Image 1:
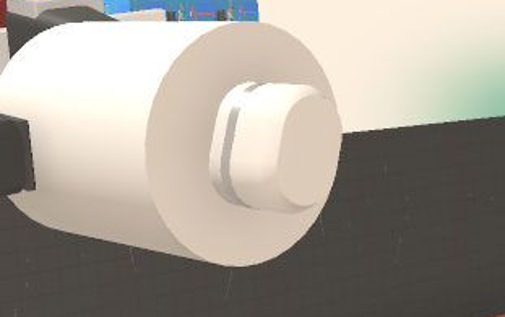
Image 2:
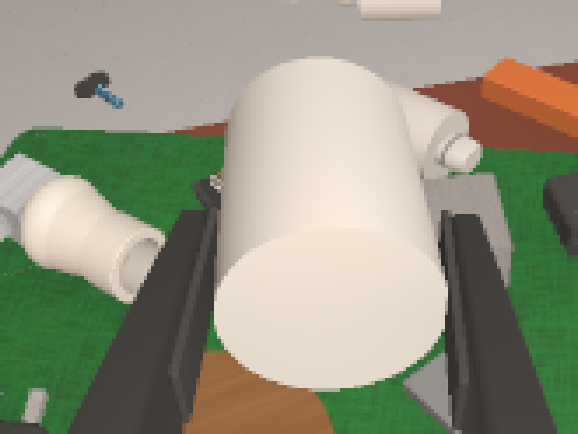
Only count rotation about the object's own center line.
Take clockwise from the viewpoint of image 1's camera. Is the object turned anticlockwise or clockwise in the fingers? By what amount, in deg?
Clockwise, 20°

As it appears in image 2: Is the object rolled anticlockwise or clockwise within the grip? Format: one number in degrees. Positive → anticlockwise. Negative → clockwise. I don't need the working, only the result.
20

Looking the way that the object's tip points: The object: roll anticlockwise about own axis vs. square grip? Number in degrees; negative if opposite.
20

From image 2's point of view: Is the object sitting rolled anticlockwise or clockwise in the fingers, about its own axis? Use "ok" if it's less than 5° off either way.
Anticlockwise
